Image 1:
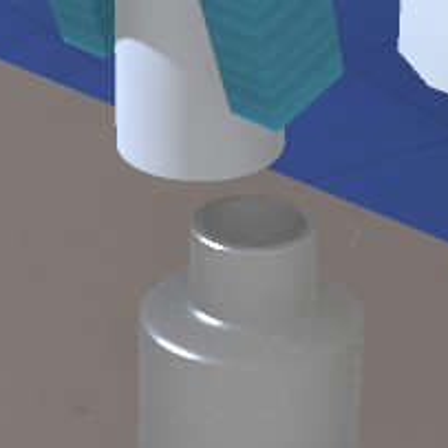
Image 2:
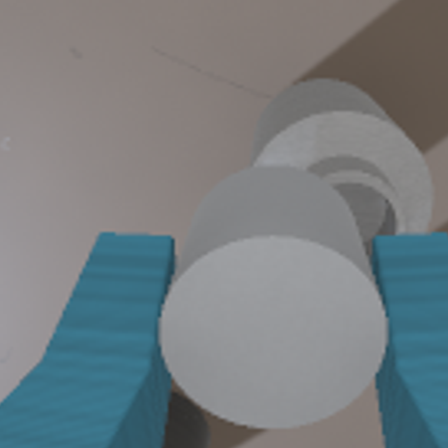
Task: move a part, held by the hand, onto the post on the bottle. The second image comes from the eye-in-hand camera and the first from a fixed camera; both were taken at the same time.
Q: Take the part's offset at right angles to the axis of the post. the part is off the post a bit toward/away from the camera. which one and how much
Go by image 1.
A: away, 8 mm
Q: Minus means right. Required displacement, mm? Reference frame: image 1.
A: -8 mm
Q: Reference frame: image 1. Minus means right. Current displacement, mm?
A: 8 mm
